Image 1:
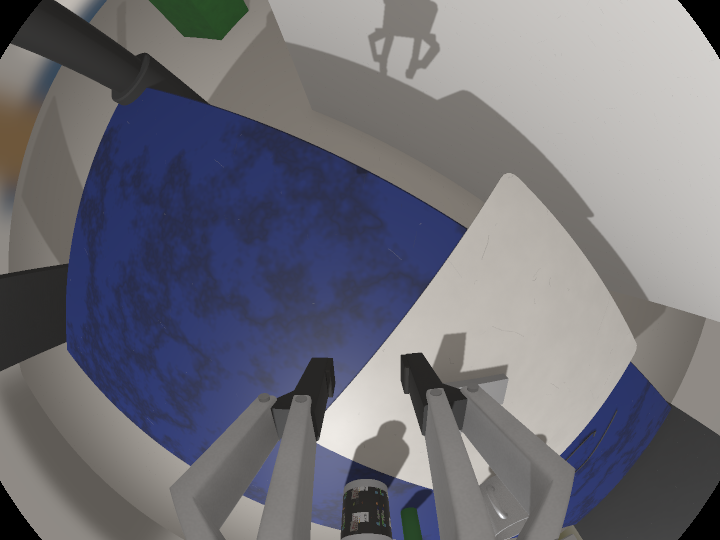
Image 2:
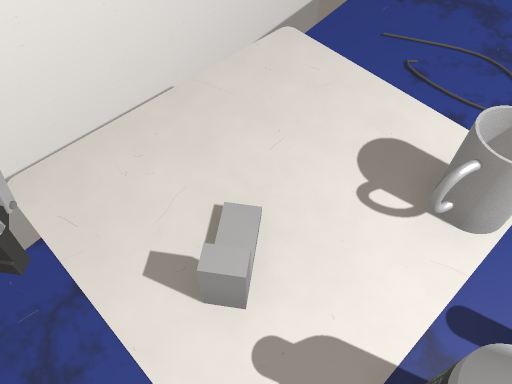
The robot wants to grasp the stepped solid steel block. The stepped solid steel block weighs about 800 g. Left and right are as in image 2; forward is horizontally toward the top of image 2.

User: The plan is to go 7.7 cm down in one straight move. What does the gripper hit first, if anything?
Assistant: Nothing
